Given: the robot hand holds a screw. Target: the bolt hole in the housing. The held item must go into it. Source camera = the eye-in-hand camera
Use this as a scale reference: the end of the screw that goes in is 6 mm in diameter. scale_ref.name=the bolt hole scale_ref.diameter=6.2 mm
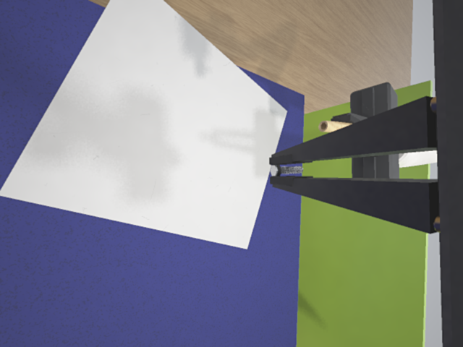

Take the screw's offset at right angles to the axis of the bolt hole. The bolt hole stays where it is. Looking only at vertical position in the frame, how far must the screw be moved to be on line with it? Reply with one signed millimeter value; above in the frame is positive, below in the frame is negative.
+38.1 mm
